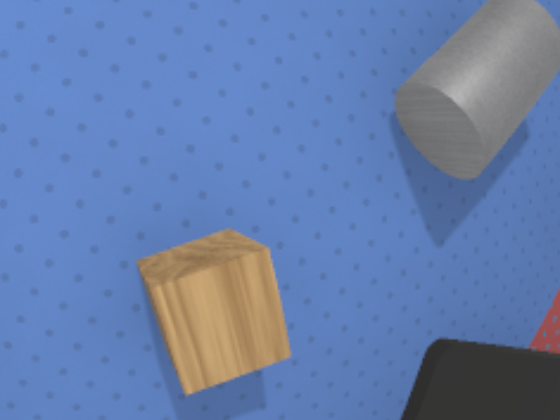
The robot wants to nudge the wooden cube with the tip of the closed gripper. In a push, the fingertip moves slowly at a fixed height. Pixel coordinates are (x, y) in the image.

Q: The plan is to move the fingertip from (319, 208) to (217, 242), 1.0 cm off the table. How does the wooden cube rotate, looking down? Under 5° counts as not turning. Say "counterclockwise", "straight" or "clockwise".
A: counterclockwise
